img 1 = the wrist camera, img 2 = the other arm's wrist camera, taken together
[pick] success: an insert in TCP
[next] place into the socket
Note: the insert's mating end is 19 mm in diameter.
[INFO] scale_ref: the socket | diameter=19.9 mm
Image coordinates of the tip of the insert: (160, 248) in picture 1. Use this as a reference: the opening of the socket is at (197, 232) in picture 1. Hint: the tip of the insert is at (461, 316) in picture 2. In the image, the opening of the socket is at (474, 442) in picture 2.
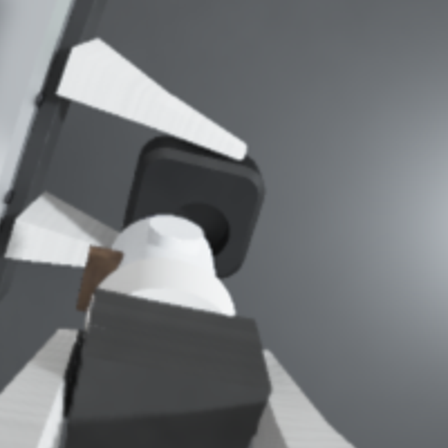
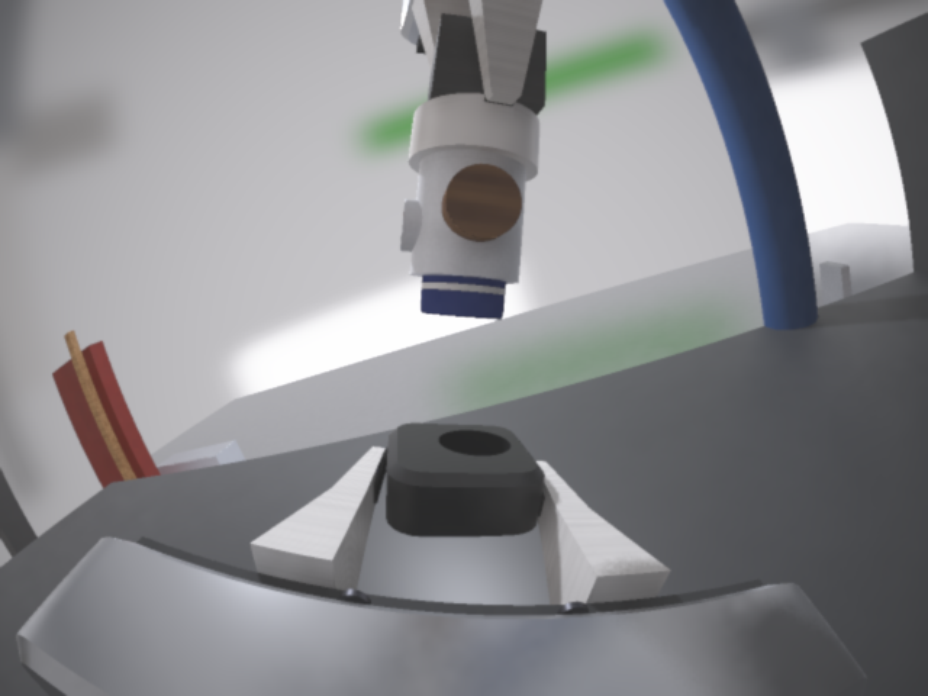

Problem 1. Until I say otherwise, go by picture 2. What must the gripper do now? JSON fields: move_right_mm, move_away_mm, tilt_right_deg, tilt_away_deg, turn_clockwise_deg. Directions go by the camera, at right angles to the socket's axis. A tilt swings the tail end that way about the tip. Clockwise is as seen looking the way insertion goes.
{"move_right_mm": 5.9, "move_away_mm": 14.2, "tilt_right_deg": 0, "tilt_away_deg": -2, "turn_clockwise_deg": 0}
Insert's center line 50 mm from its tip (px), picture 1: (161, 368)
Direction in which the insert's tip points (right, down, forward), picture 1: [-0.03, -0.34, 0.94]
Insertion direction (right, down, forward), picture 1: [0.00, -0.33, 0.94]
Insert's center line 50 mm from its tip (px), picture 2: (477, 109)
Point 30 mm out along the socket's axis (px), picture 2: (484, 332)
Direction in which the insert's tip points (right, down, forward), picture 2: [-0.08, 0.99, 0.11]
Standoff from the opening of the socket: 35 mm
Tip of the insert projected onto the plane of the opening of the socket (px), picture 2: (449, 460)
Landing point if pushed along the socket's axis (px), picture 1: (162, 198)

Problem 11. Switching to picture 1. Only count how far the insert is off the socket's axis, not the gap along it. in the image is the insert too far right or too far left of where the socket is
too far left

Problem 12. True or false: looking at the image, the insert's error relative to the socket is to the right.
False
